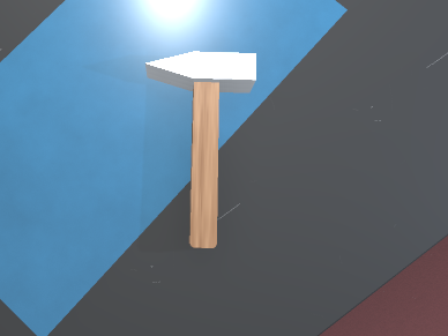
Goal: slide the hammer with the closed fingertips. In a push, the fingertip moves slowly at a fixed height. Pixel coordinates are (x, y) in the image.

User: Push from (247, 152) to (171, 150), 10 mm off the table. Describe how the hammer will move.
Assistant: It slides, and turns clockwise by about 35° (seen from above).

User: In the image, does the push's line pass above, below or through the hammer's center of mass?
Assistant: Below it

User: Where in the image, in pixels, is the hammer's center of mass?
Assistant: (209, 80)
